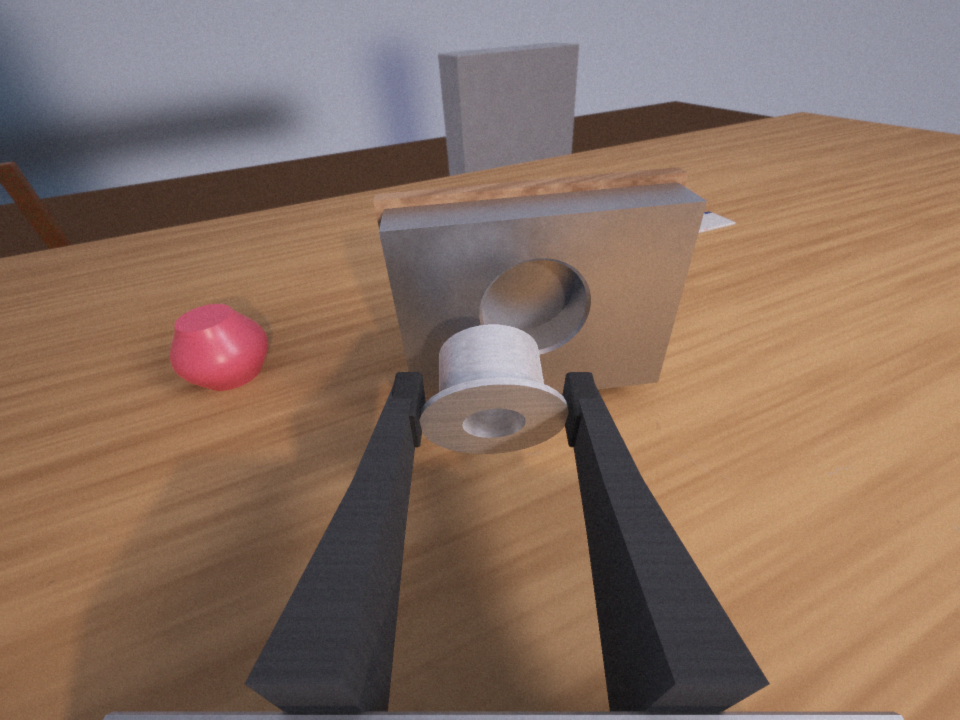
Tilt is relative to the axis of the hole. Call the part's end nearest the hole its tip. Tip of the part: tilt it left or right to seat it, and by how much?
Left by 7°

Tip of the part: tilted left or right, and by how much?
Right by 7°

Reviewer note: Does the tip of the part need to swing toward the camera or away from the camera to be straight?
The tip needs to swing 15° away from the camera.

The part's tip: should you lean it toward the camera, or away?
away

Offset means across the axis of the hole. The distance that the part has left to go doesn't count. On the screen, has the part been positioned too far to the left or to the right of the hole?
It has been positioned too far to the left.

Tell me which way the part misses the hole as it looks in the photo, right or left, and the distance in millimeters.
Left, 19 millimeters
